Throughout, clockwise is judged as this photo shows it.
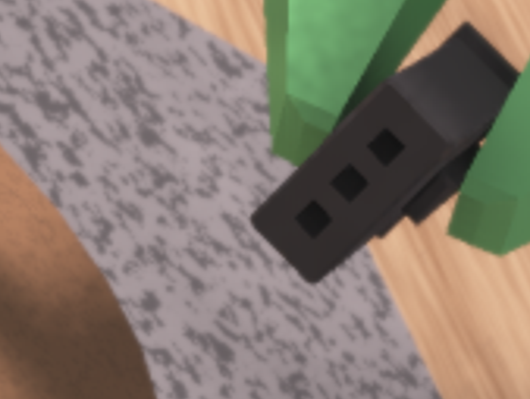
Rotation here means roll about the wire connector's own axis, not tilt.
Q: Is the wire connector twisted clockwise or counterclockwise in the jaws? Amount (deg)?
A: 21.9° clockwise
